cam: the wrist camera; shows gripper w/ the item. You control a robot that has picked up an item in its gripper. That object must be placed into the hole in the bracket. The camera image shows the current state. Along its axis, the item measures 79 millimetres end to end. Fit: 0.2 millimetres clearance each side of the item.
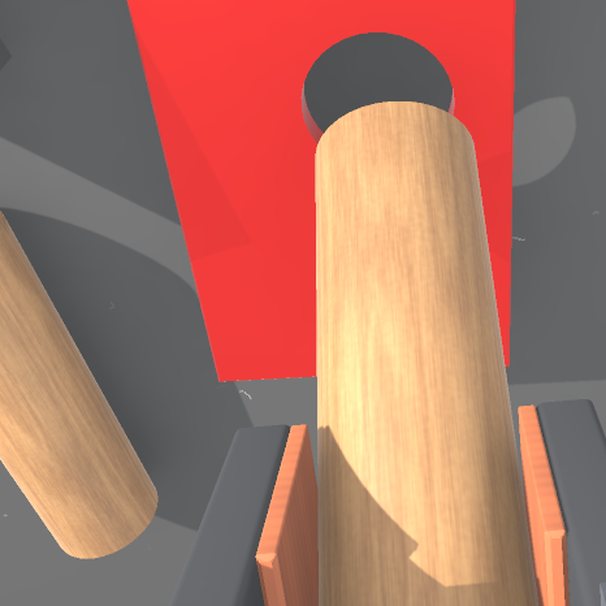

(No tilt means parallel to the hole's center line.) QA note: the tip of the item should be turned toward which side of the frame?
Right

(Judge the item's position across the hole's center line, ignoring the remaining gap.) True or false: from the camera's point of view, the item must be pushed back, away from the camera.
False

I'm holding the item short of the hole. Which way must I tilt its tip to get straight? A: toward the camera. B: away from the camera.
B

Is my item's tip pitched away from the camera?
No.

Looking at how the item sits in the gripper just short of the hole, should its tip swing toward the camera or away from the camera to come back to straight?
Its tip should swing 18.9° away from the camera.

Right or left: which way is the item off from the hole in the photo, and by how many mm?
Right, 2.6 mm
